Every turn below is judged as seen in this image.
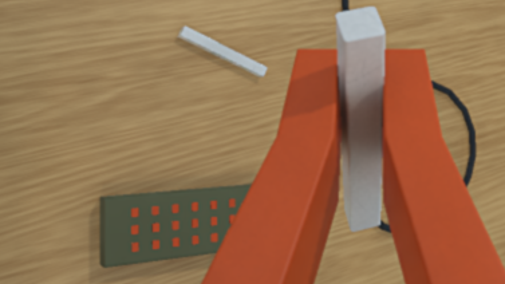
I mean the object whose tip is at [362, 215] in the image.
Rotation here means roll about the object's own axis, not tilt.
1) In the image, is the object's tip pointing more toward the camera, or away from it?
Away
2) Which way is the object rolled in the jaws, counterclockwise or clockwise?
Counterclockwise
